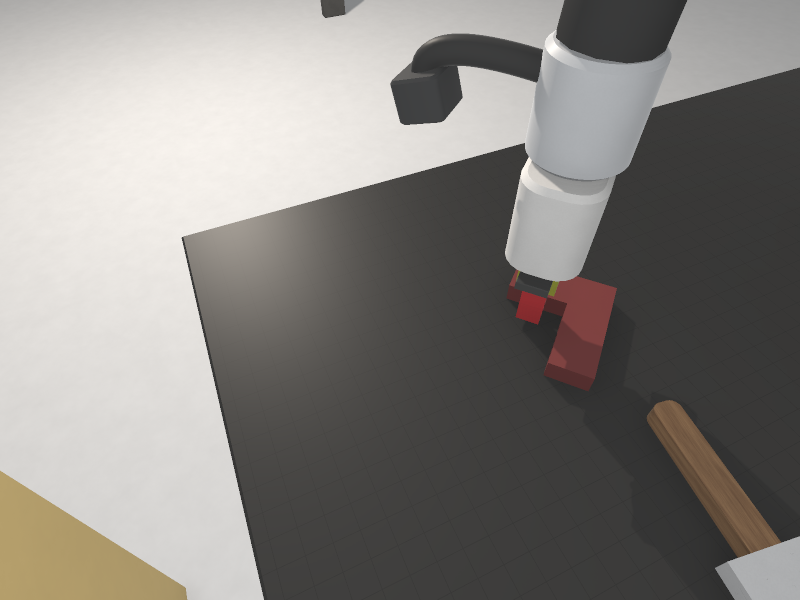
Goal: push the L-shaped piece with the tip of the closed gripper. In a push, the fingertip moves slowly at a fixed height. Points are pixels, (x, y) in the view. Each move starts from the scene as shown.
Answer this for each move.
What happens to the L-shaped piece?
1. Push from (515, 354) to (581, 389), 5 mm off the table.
It slides, and turns counterclockwise by about 25° (seen from above).
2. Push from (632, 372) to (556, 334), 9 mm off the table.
It slides, and turns clockwise by about 30° (seen from above).
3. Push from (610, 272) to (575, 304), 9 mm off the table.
It slides along with almost no turn.
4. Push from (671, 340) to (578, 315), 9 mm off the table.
It slides along with almost no turn.
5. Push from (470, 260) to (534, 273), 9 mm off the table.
It slides, and turns clockwise by about 10° (seen from above).
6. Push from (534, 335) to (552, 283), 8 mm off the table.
It slides, and turns clockwise by about 15° (seen from above).
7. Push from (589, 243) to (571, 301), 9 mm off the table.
It slides along with almost no turn.
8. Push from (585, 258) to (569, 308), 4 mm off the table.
It slides along with almost no turn.
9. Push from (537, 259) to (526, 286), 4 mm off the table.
It slides, and turns counterclockwise by about 15° (seen from above).
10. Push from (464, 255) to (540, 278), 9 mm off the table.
It slides, and turns clockwise by about 10° (seen from above).
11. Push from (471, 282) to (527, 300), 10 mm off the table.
It slides along with almost no turn.
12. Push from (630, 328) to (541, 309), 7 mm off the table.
It slides along with almost no turn.
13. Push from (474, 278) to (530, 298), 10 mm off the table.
It slides along with almost no turn.
